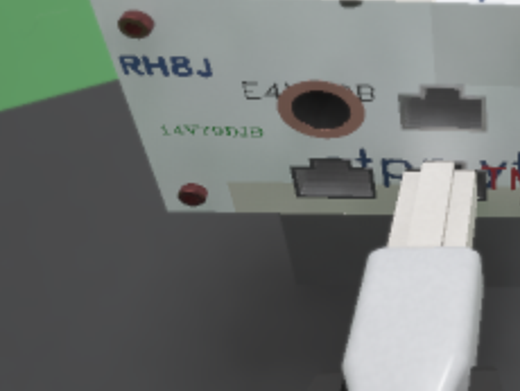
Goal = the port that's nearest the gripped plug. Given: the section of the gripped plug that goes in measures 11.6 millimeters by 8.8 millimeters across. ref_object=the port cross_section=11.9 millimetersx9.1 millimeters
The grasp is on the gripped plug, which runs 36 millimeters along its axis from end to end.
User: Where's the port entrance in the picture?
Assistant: (447, 184)
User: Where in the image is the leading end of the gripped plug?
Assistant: (441, 183)
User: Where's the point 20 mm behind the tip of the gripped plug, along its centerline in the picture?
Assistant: (421, 302)
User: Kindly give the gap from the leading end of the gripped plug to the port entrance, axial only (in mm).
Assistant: 0.5
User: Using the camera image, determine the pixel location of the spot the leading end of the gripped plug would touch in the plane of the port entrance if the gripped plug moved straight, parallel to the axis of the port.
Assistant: (441, 181)
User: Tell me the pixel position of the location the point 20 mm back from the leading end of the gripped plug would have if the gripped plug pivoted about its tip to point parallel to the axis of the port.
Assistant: (422, 307)
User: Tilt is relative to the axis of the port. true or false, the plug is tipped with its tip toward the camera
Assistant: false
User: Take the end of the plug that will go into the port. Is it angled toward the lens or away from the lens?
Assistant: Away from the lens
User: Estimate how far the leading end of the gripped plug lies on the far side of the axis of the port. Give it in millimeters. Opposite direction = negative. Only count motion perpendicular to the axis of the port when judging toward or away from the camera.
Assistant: -0.9
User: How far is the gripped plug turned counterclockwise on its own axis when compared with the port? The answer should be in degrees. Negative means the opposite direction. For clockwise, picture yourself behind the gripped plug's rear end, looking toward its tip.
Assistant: 3
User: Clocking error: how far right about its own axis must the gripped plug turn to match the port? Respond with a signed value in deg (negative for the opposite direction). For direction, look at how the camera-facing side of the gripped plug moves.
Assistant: 3
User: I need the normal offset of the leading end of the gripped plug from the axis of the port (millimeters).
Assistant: 1.3
